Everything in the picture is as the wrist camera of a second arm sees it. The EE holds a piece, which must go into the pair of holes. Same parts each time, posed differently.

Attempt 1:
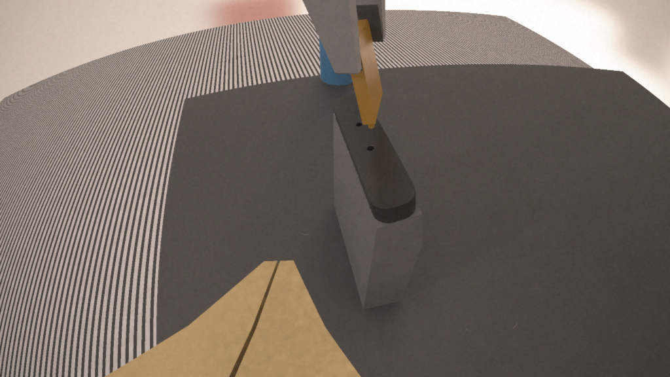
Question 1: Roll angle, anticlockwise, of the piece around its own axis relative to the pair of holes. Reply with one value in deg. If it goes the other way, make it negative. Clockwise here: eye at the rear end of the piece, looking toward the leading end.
-25

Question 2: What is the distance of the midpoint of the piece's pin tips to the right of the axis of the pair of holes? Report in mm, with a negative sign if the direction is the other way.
+10

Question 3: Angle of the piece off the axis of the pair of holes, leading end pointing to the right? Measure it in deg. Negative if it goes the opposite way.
+1

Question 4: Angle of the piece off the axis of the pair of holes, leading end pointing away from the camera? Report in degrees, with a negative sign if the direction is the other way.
-2

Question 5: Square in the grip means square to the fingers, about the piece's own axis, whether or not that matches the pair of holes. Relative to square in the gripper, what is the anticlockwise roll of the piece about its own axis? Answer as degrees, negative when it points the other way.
+11

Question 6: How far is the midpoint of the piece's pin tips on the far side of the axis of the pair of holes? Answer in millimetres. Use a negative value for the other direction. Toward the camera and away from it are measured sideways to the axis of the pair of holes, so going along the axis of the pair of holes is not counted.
+8

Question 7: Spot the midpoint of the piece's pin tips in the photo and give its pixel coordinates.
[374, 114]

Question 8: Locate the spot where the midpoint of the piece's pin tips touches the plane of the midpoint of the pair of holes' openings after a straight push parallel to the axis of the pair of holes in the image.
[376, 127]

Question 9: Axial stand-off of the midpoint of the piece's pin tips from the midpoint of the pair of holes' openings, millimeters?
12 mm

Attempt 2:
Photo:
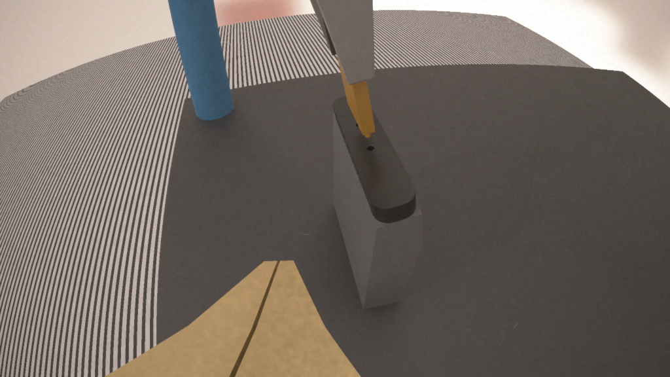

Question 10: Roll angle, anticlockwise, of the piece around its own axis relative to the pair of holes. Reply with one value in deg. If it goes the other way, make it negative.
0

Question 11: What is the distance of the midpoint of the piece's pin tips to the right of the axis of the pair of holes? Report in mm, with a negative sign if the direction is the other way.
0

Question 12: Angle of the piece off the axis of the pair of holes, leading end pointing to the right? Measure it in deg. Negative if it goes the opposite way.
0

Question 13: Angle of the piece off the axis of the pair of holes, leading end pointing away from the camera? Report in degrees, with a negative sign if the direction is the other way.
0

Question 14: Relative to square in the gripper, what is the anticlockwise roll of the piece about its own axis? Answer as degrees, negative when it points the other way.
0

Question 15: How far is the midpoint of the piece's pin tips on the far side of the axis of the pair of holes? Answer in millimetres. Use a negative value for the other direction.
0

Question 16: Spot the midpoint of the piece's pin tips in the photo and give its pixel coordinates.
[362, 124]

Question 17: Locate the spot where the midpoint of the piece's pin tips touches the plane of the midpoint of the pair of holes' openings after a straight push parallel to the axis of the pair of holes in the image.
[364, 135]

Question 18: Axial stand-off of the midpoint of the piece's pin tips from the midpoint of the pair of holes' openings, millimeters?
11 mm

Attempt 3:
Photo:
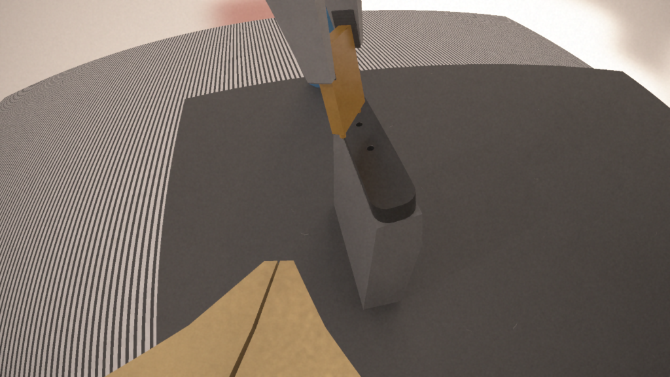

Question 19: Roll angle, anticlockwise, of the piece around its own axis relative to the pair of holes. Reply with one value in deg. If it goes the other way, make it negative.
-35

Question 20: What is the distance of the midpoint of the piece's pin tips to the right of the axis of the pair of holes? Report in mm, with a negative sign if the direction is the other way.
-8

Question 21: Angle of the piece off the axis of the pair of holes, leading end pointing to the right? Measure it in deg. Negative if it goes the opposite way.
-1

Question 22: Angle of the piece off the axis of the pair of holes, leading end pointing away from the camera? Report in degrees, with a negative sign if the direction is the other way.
-2

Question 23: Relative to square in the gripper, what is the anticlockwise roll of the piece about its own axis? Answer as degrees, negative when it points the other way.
0

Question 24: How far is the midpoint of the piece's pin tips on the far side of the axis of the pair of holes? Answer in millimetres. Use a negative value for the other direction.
-1

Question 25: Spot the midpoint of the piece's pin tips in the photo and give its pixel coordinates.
[351, 124]

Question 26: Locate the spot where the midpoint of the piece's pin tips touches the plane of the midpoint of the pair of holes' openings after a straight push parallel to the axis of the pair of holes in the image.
[354, 138]

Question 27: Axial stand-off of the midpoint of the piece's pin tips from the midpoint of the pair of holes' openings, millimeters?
14 mm

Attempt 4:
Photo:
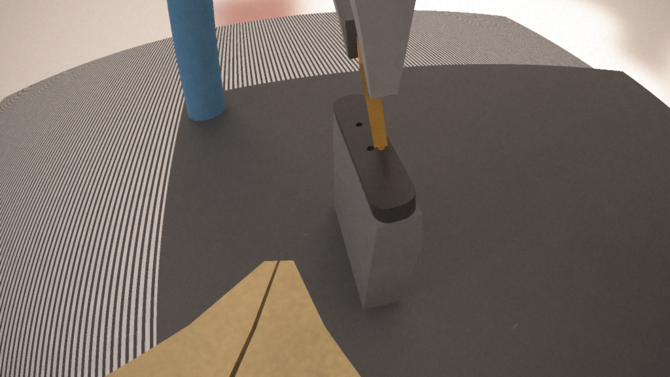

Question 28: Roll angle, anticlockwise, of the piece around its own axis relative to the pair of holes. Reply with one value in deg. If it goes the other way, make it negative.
-13

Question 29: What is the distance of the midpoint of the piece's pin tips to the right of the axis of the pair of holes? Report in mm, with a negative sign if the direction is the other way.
+11

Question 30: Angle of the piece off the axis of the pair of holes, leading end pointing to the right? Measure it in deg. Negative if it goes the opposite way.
0

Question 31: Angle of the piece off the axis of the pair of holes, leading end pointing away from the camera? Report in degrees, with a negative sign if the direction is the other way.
0

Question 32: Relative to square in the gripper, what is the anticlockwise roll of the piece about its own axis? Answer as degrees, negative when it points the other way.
-13

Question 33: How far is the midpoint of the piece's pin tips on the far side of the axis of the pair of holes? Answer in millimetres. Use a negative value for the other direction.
-10

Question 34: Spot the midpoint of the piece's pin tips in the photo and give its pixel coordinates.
[379, 134]

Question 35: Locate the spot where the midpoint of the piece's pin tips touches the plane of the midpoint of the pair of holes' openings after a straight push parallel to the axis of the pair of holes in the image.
[380, 141]

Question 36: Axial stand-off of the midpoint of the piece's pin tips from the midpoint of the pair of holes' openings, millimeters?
7 mm

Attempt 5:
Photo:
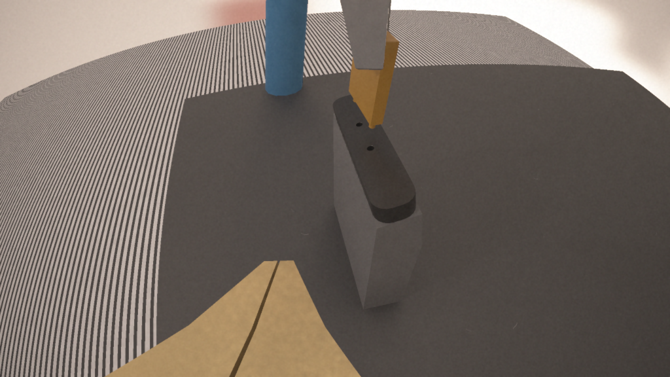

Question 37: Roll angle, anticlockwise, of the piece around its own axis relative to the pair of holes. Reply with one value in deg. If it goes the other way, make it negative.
+6

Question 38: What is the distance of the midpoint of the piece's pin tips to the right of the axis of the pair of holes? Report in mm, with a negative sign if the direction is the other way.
+2

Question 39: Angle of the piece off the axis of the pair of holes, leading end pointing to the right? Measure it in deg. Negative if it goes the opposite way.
-16

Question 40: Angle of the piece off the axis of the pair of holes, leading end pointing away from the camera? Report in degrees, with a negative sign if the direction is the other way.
+4

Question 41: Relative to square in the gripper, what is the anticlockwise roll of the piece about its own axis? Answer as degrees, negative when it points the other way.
+29

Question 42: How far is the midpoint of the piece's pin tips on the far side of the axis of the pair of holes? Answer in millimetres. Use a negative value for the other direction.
+3

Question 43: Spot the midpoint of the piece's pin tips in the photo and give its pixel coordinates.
[363, 113]

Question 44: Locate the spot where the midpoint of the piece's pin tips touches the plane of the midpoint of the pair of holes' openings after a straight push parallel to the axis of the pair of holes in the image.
[367, 133]

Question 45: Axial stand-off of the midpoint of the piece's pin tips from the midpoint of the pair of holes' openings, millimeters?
18 mm
